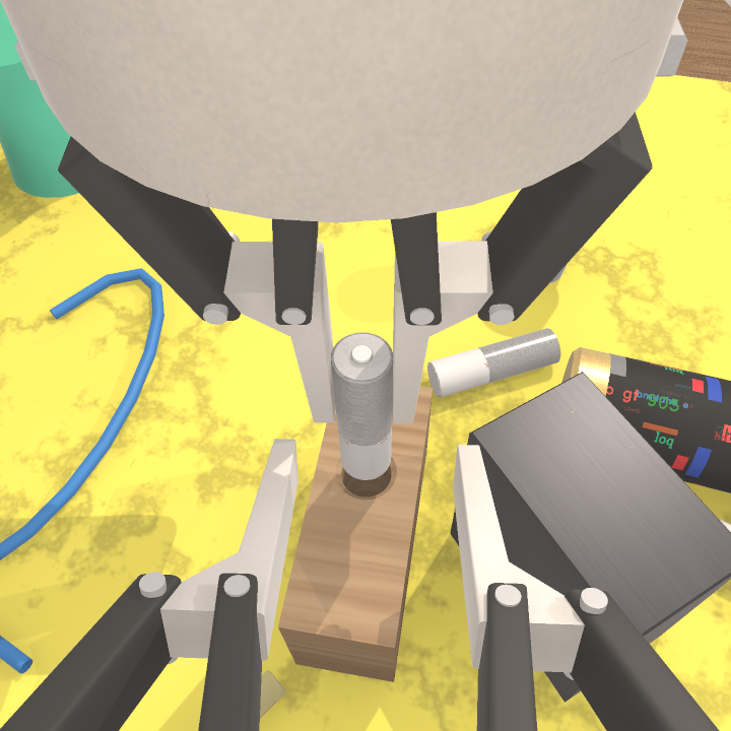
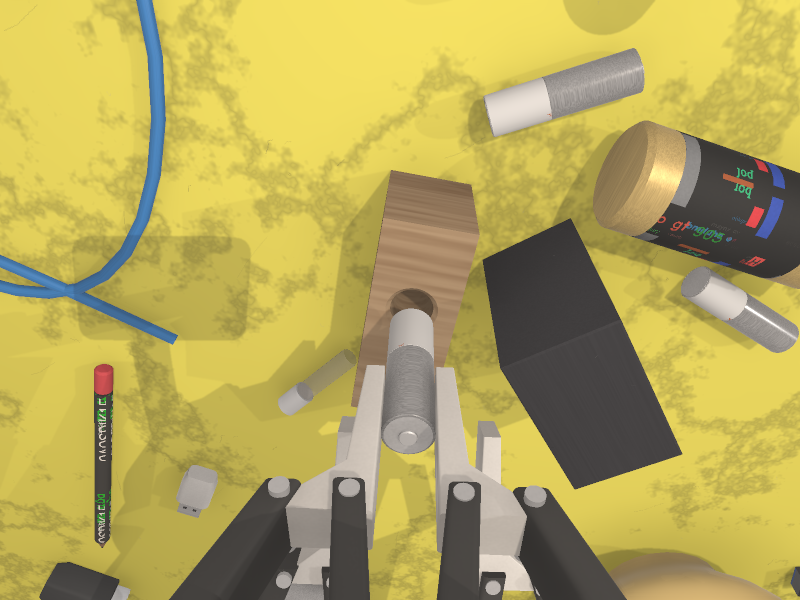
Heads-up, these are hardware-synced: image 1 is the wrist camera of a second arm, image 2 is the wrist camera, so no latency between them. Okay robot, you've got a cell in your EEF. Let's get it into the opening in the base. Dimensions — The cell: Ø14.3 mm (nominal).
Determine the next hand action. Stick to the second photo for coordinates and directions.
It's lined up and straight, so guide it straight in.
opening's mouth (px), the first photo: (366, 471)
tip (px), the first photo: (366, 457)
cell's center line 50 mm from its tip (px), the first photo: (361, 356)
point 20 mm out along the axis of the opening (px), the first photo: (364, 438)
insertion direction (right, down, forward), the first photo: [0.03, 0.57, 0.82]
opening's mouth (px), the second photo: (411, 310)
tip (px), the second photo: (411, 326)
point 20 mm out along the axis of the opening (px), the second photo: (410, 345)
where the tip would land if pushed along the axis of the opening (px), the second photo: (412, 311)
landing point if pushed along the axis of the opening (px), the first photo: (366, 471)
